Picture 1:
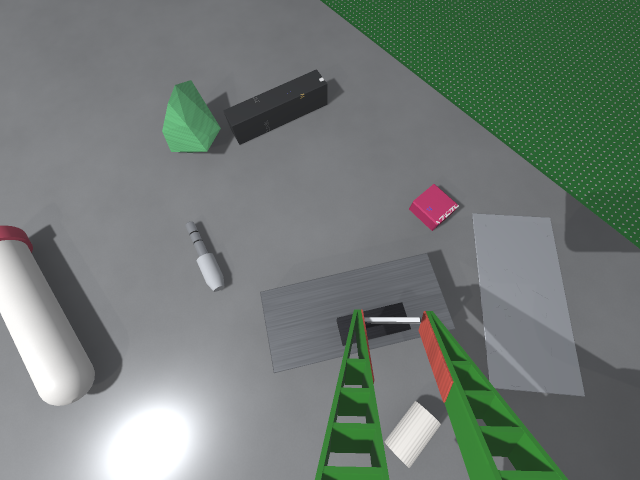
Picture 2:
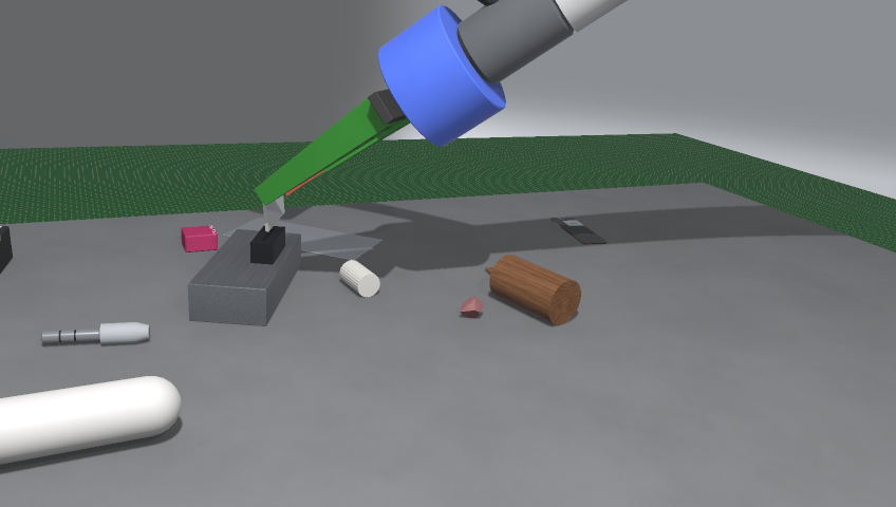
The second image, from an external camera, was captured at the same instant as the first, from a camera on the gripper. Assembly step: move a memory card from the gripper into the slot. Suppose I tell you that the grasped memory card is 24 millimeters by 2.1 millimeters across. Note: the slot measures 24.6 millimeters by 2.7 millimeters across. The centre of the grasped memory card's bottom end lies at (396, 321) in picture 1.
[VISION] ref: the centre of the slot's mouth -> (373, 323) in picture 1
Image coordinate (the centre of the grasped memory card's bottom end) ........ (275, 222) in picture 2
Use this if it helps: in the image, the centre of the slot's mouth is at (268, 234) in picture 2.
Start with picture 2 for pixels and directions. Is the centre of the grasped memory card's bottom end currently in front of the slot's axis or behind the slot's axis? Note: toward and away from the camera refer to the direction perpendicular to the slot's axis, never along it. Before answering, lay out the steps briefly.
Leading end at (275, 222), slot at (268, 234)
Gap along the axis ≈ 5.3 mm
Pushed straight in, it lands at (275, 229)
Its miss has a component of 4.9 px away from the viewer
Scale that way ≈ 0.48 px/mm
Offset = 4.9 / 0.48 = 10.2 mm
Answer: Behind
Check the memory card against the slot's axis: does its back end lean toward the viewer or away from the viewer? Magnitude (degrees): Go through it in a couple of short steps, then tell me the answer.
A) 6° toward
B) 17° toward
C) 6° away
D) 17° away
If it were straight, the memory card would be seen about 72° from end-on
It's seen about 55° from end-on
Its back end leans 72 - 55 = 17° toward the viewer, so its leading end points away from the viewer
Answer: B
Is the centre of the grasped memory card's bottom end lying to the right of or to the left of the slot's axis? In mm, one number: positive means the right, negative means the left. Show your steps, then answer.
Leading end at (275, 222), slot at (268, 234)
Gap along the axis ≈ 5.3 mm
Pushed straight in, it lands at (275, 229)
Its miss has a component of 7.0 px to the right
Scale that way ≈ 1.55 px/mm
Offset = 7.0 / 1.55 = 4.5 mm
Answer: 4.5
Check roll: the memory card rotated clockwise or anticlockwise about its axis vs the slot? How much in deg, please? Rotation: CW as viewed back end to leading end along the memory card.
Clockwise, 14°
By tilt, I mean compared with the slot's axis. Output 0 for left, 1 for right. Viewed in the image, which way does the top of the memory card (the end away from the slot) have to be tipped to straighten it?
1
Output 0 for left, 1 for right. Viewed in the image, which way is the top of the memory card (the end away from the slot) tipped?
0
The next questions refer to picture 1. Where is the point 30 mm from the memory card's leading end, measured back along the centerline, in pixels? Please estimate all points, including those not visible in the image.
(390, 319)
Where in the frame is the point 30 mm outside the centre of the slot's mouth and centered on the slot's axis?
(383, 317)
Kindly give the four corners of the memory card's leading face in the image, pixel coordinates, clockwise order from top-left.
(373, 319), (421, 319), (421, 323), (373, 323)
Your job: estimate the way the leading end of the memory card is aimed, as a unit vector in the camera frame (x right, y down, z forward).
[0.33, 0.27, 0.91]
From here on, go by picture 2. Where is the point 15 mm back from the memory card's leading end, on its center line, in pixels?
(273, 203)
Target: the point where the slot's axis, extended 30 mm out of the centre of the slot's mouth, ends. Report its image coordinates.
(268, 190)
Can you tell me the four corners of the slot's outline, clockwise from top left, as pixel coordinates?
(270, 228), (274, 228), (265, 240), (261, 240)
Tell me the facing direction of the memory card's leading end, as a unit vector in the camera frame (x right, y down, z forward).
[-0.06, 0.80, 0.60]
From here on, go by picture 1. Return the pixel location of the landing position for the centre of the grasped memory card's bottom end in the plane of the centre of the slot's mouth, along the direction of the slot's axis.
(394, 322)
